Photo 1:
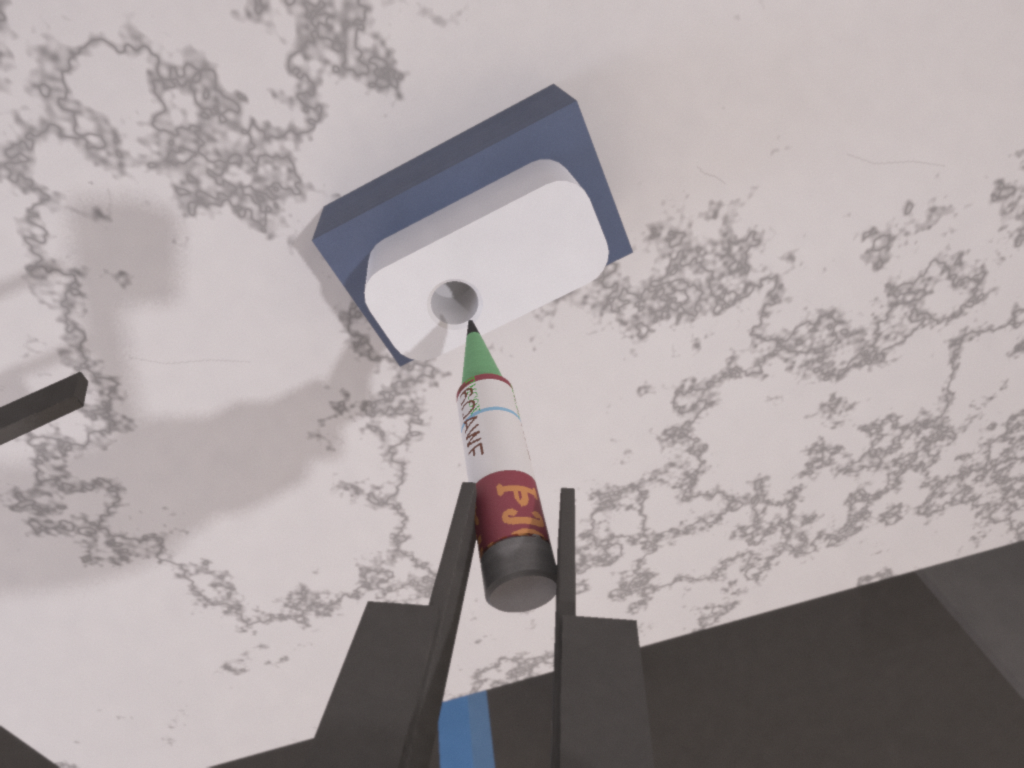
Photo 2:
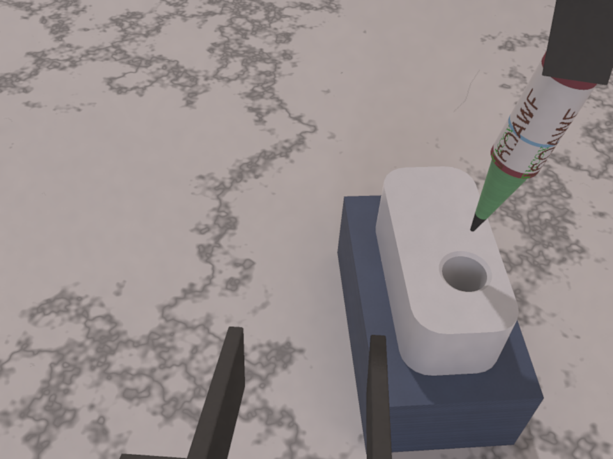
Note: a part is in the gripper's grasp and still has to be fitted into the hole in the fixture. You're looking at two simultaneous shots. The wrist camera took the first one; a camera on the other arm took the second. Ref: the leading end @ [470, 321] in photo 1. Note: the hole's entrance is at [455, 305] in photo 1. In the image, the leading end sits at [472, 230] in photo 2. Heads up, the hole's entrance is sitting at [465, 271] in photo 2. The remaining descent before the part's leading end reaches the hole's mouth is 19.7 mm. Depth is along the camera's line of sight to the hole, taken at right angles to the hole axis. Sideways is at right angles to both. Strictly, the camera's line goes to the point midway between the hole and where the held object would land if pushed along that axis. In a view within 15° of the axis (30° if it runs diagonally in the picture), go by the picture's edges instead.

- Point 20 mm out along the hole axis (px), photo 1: [458, 329]
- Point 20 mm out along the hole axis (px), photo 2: [476, 239]
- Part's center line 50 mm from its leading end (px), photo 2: [529, 135]
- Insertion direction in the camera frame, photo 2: [-0.04, 0.66, 0.75]
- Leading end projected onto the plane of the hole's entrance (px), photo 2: [461, 261]
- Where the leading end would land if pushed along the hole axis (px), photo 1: [466, 298]
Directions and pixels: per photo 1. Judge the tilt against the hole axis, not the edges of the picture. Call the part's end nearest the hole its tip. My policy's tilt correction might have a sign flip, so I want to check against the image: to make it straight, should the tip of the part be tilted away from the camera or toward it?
The tip should be tilted away from the camera.
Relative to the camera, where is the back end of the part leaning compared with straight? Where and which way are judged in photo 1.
Away from the camera
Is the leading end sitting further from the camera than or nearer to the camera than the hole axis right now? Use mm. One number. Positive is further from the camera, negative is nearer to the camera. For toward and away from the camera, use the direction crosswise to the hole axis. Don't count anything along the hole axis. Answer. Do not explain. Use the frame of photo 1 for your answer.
-2
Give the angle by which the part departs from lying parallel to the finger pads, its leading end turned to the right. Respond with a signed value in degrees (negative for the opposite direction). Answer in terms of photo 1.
-14
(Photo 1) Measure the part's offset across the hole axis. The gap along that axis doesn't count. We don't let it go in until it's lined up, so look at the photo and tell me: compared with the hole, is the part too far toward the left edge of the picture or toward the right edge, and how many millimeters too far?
Toward the right edge, 5 mm
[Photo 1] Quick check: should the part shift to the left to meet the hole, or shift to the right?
It should shift to the left.
